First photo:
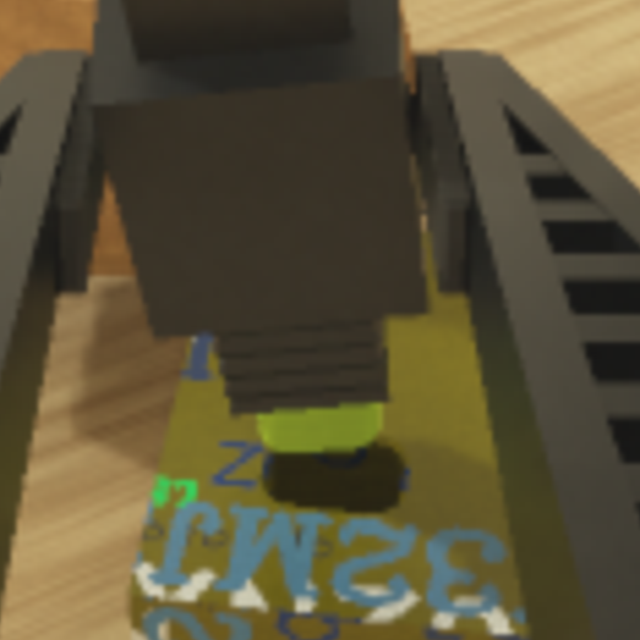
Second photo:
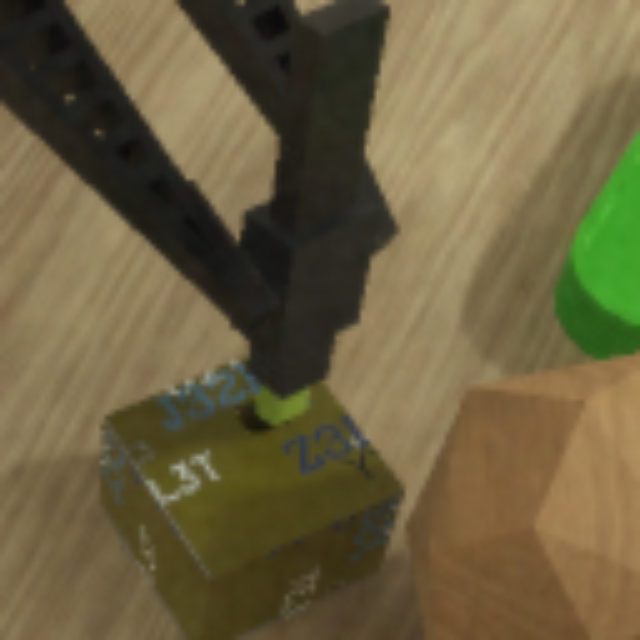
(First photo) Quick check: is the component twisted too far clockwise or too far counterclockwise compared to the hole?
counterclockwise
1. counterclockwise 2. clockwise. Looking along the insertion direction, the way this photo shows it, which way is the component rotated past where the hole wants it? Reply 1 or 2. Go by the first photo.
1
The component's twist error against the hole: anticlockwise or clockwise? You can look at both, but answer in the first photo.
The twist error is anticlockwise.
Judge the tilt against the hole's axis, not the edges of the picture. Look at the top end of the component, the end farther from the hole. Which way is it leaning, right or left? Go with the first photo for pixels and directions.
Left
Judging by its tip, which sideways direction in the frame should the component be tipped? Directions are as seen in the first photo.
Left
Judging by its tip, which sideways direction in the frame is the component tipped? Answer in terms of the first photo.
Right
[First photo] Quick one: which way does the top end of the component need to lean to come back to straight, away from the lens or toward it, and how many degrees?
Away from the lens, 8°
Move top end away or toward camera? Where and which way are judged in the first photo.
away
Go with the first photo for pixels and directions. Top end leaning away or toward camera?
toward
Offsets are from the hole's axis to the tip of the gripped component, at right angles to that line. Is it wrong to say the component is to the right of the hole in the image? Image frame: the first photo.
Yes
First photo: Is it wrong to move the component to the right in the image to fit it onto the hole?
No
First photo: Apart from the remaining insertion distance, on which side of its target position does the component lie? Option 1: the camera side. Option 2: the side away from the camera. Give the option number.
2
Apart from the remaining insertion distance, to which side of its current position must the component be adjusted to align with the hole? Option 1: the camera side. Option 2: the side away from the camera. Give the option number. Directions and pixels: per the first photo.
1
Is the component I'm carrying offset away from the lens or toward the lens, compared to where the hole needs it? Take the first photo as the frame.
It's offset away from the lens.
